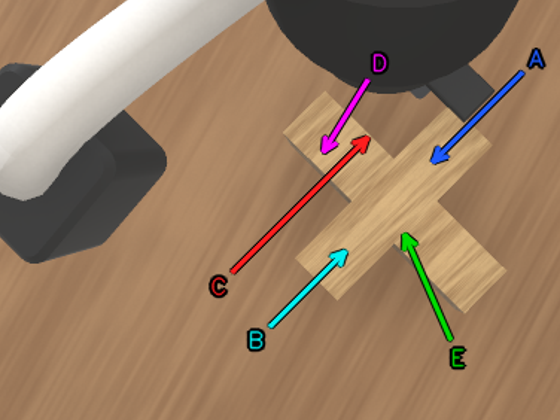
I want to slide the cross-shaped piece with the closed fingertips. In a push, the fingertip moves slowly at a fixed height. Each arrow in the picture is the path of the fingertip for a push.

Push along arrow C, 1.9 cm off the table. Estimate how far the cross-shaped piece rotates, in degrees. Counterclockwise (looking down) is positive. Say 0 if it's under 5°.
-29
